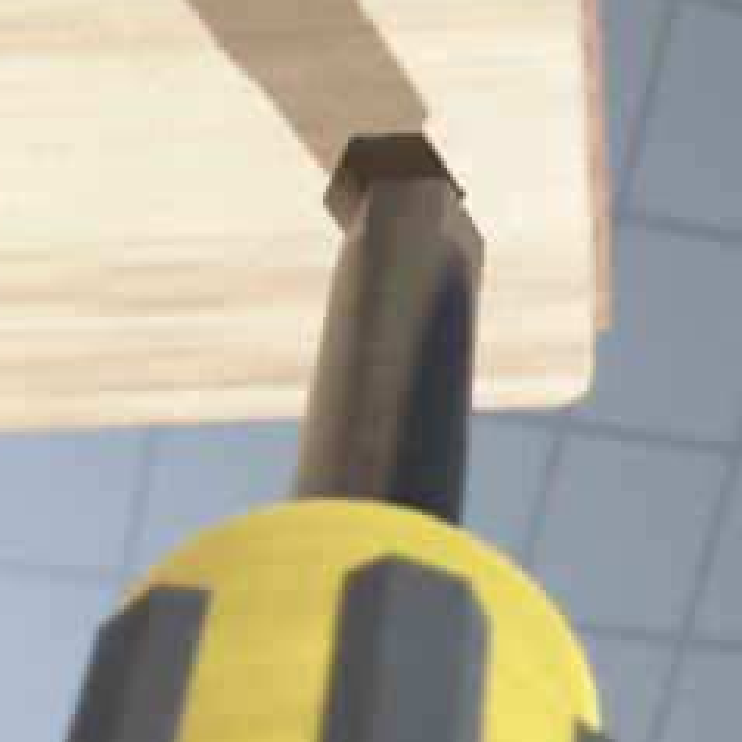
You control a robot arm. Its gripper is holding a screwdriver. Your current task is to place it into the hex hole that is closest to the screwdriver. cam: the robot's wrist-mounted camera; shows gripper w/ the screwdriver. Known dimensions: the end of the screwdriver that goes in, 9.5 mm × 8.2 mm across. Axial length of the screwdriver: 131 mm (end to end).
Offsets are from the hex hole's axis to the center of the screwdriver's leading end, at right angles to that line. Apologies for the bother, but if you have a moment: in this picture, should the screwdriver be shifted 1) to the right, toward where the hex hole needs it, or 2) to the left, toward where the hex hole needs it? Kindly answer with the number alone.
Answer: 2
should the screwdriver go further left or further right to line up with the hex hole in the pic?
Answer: further left
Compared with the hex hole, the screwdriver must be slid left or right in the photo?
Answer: Left
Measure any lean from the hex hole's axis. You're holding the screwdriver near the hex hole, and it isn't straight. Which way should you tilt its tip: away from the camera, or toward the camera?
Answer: away
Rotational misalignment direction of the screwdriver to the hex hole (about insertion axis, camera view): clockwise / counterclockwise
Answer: clockwise
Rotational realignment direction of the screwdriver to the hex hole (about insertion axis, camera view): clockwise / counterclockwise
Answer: counterclockwise
